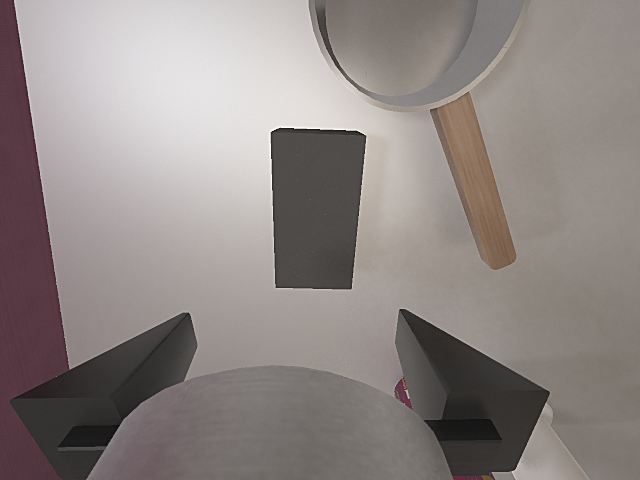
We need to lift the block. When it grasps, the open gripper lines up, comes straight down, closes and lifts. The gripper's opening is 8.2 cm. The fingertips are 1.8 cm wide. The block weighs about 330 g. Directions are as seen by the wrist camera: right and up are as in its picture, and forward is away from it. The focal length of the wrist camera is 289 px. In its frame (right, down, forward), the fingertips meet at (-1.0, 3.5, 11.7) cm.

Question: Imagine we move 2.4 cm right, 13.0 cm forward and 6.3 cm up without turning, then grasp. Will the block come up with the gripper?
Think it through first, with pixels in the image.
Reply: Open fingertips: (288, 208) and (384, 206)
Their height above the table: 1.3 cm
Way in: a finger hits the block at (285, 232).
Answer: No.

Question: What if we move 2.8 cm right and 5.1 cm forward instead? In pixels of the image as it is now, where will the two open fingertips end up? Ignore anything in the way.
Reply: (280, 302) and (421, 300)

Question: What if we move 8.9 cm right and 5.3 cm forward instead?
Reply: (385, 301) and (524, 299)

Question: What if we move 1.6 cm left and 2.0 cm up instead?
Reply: (154, 279) and (357, 276)
